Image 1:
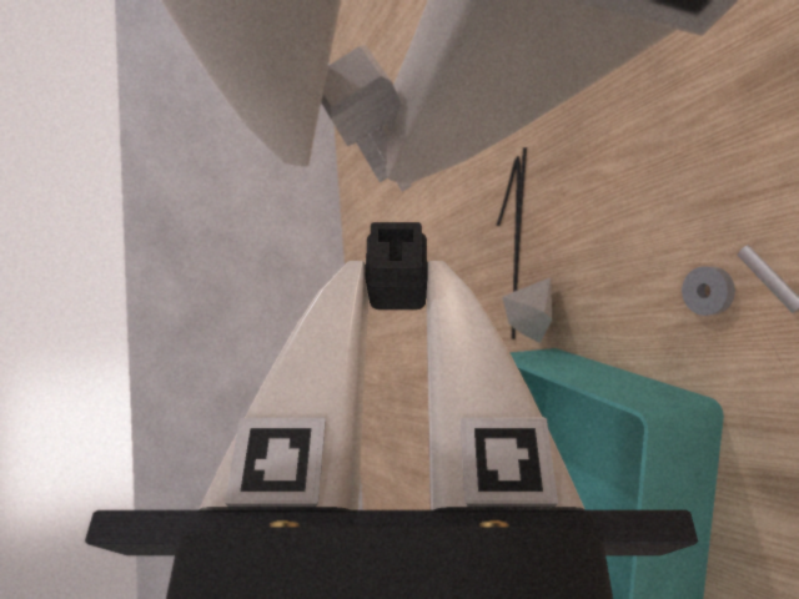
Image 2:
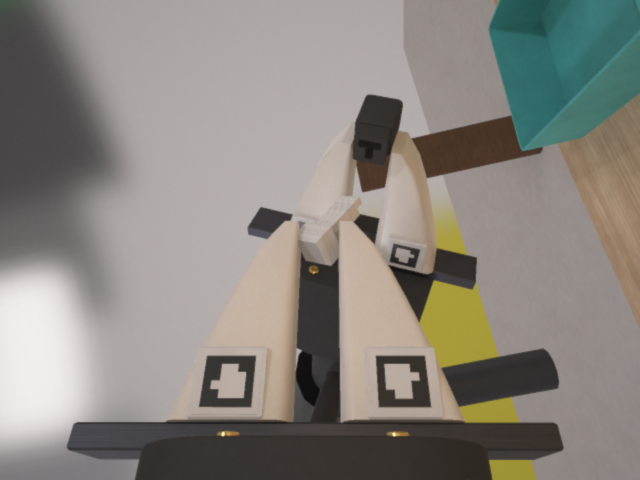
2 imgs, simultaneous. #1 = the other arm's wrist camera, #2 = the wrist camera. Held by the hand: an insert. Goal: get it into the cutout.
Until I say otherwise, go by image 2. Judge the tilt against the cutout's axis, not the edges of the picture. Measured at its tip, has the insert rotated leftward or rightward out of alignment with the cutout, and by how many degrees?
Rightward, 18.2°

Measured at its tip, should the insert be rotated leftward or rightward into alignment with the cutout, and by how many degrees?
Leftward, 18.2°

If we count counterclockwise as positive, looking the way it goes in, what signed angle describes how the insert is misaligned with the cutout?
26.2°

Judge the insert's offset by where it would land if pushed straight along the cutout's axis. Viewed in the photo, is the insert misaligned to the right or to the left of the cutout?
Right

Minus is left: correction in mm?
-1.4 mm

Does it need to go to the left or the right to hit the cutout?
left
